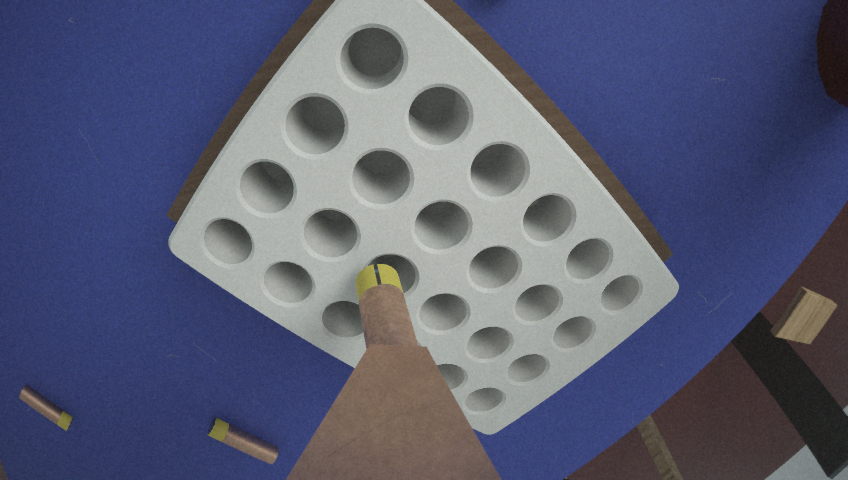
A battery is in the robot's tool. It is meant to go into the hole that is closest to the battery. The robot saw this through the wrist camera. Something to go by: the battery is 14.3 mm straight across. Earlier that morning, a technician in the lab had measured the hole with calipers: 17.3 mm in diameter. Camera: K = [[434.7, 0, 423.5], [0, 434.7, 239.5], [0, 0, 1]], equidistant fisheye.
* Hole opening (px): (390, 278)
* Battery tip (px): (377, 280)
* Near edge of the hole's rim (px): (390, 256)
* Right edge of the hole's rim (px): (415, 278)
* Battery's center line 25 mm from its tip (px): (389, 336)
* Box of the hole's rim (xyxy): [364, 256, 415, 298]
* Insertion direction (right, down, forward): [-0.08, -0.50, 0.86]
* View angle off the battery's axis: 40.9 deg
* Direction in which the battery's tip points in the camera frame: [-0.22, -0.57, 0.79]
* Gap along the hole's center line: 0.29 cm
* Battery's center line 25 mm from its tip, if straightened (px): (376, 331)
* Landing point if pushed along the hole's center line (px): (377, 275)
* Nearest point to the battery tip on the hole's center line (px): (390, 283)

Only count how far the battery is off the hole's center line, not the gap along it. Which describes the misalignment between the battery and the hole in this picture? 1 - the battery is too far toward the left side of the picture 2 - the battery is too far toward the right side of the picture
1

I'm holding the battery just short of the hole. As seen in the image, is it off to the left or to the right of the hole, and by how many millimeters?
To the left, 4.3 mm

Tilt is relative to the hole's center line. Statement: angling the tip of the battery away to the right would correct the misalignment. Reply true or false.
true

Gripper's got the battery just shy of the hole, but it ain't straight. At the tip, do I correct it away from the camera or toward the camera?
Away

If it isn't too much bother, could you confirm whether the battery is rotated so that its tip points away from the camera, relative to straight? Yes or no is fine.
No

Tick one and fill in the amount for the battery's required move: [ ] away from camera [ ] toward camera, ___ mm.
Away from camera, 1.2 mm
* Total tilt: 10.1 deg
